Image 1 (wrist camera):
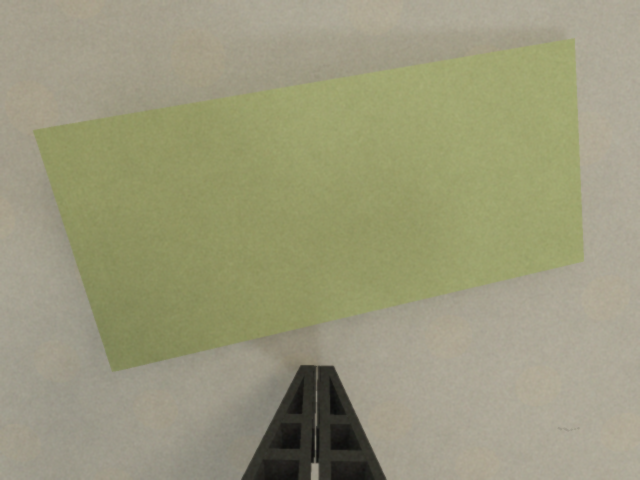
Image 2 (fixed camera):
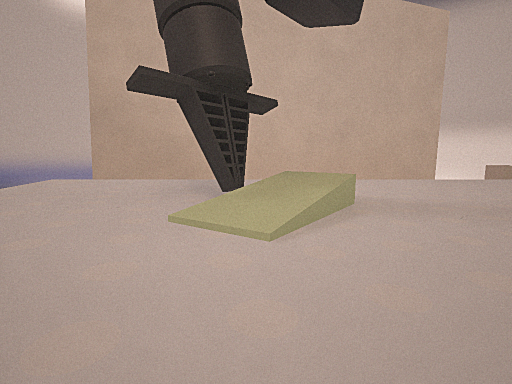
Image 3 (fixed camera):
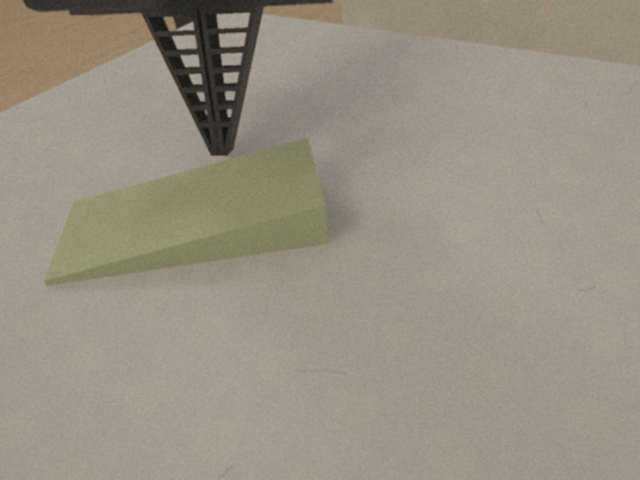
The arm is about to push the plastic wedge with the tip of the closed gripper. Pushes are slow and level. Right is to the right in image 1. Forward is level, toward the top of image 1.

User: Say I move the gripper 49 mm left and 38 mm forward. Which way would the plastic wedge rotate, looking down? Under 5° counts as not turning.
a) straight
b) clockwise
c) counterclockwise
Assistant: b

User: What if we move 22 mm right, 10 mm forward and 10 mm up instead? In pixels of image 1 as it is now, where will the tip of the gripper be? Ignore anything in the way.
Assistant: (407, 368)

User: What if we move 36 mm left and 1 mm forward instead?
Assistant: (180, 381)

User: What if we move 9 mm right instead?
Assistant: (348, 383)

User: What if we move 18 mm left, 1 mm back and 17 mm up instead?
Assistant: (234, 429)

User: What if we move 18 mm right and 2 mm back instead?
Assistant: (382, 390)

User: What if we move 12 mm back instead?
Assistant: (316, 423)
